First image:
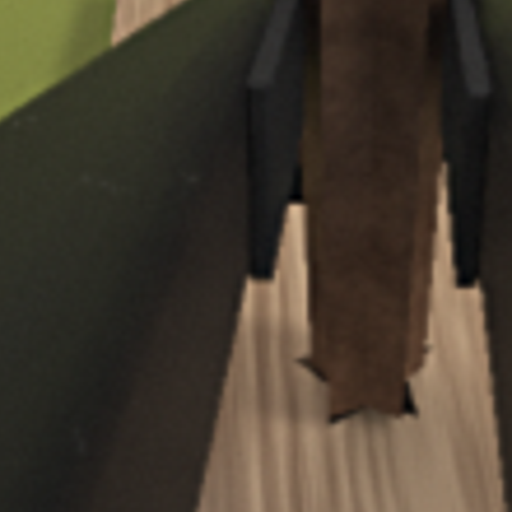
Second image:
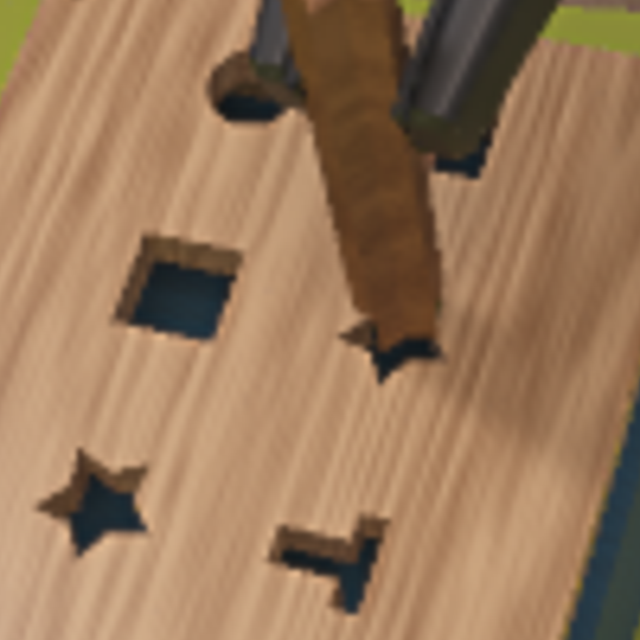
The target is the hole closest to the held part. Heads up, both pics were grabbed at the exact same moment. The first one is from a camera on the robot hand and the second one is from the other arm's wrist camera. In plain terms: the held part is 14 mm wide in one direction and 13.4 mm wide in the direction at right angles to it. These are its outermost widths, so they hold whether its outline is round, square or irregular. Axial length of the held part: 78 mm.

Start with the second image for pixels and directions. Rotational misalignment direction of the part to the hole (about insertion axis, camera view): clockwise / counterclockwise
clockwise
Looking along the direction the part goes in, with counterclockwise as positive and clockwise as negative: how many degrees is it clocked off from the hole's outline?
-8°
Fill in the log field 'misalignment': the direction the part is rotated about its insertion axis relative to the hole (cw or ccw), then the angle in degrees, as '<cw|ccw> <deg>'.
cw 8
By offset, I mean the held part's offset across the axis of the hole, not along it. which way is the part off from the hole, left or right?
right
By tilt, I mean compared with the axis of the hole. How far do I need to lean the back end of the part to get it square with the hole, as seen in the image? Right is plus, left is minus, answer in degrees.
2°
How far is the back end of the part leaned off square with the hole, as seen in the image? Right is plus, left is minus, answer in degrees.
-2°
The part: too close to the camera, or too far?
Too far
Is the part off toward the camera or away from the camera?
away from the camera
